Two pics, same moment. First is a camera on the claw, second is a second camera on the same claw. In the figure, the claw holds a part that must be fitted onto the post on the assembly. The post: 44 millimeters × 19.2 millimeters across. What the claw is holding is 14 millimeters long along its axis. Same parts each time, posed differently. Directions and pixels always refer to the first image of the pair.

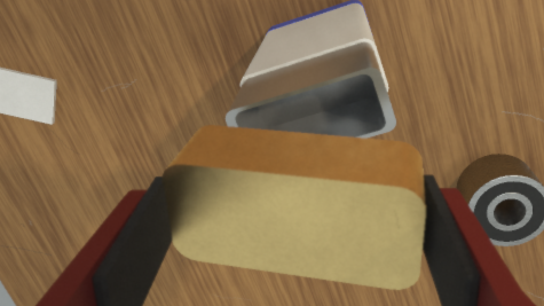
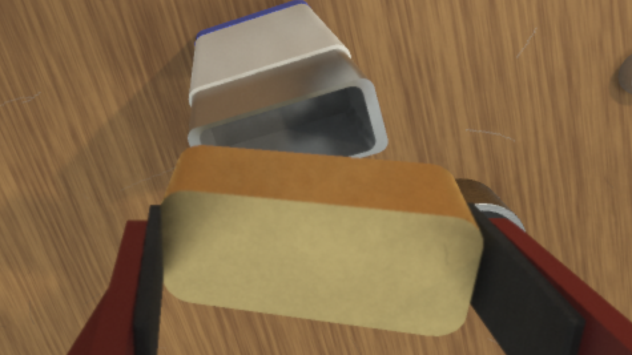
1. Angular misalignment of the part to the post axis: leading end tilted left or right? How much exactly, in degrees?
Right, 7.9°
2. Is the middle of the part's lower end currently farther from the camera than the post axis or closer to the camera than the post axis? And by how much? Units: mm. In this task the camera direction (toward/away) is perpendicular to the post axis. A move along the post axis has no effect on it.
0 mm
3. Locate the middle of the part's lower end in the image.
(303, 179)

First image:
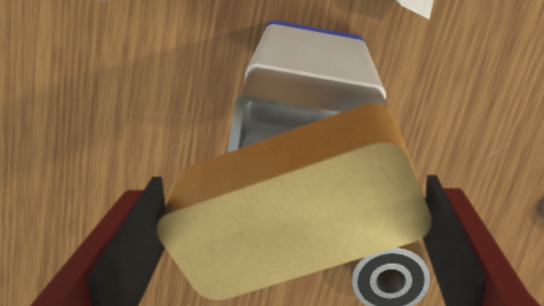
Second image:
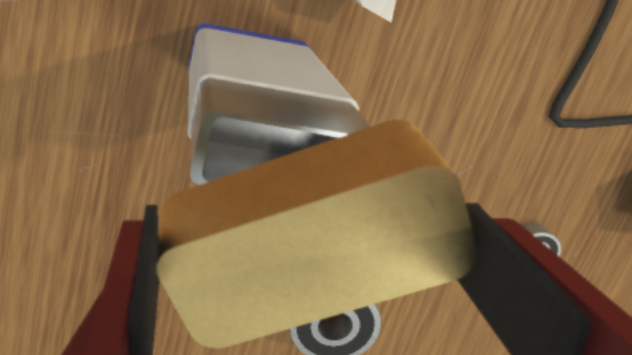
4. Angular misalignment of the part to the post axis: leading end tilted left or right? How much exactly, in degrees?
Left, 0.9°
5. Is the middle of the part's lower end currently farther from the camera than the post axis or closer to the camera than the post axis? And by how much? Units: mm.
Closer, 4 mm
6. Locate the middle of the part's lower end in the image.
(296, 178)

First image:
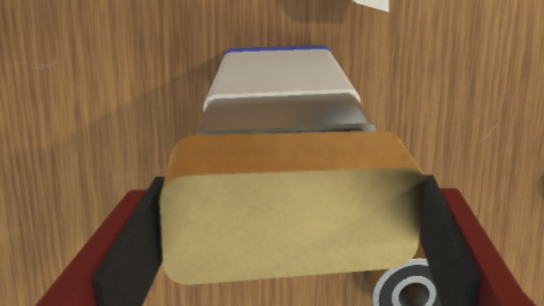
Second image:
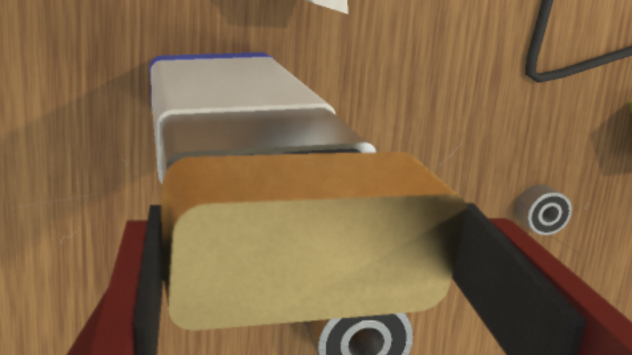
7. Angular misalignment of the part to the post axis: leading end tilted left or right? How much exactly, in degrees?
Left, 3.2°
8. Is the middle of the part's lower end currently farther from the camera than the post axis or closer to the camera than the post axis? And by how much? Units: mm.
Closer, 3 mm
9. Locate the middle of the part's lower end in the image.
(289, 180)
